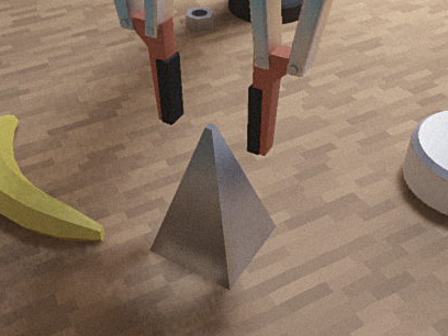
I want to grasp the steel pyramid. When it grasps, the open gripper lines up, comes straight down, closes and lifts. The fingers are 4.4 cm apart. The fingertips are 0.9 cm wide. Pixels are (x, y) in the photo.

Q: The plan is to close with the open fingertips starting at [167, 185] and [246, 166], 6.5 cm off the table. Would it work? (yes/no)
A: no
